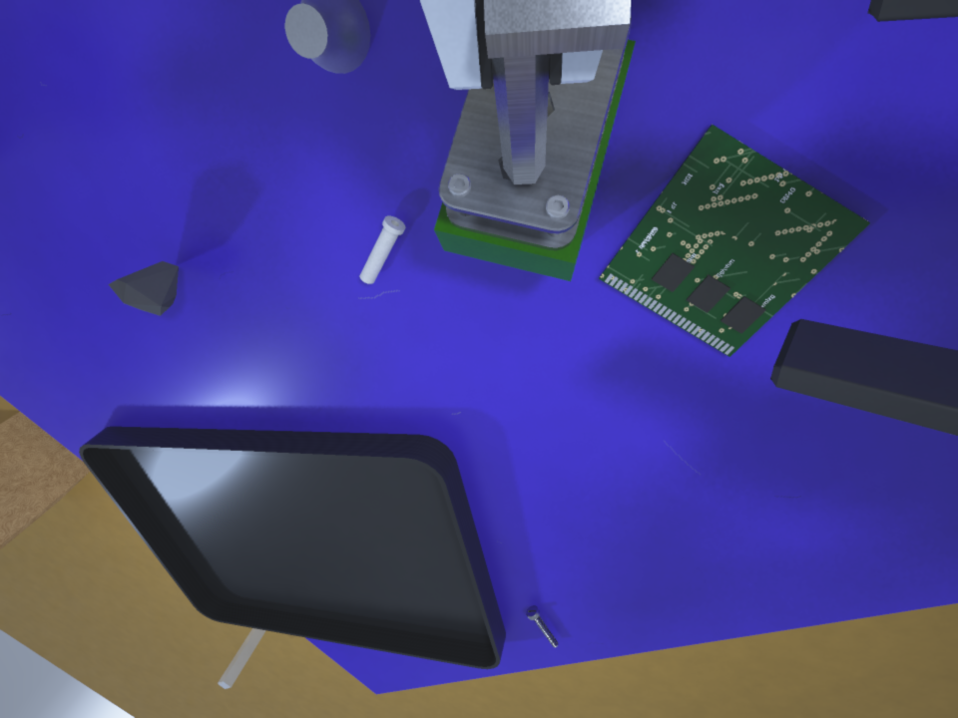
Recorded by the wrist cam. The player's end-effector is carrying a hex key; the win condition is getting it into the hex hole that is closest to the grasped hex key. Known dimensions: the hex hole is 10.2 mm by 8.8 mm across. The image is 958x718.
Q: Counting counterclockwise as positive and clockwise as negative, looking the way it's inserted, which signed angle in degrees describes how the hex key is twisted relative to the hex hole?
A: 16°
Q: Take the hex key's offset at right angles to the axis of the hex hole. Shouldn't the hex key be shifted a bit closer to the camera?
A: No
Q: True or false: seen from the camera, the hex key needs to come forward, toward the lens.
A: False
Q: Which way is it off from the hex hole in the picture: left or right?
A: Right
